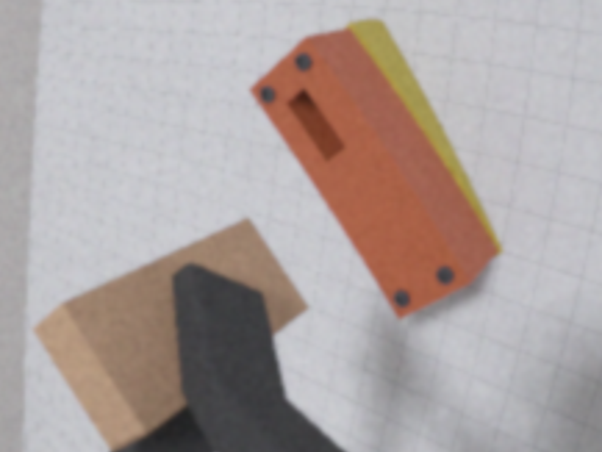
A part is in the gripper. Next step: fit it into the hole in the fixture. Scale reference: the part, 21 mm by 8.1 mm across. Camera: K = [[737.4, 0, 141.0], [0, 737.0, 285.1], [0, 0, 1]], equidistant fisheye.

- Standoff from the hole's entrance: 76.7 mm
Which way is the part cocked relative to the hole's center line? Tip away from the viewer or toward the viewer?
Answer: Away
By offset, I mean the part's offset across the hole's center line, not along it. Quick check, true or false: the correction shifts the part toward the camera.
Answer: False
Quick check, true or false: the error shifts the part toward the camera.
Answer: True
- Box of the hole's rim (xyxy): [285, 86, 346, 162]
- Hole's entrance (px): x=315, y=124
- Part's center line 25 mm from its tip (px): x=198, y=312
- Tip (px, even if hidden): x=266, y=271
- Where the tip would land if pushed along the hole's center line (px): x=419, y=173
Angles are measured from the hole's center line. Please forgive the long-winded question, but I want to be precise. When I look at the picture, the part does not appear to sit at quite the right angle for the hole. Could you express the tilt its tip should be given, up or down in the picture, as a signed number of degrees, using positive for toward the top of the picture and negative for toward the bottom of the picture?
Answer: +2°
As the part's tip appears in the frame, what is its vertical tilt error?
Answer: Tip tilted down
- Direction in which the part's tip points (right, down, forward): [0.59, -0.29, 0.75]
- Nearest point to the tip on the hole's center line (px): x=137, y=197
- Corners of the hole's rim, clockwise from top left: x=285, y=103, x=304, y=86, x=346, y=147, x=326, y=162
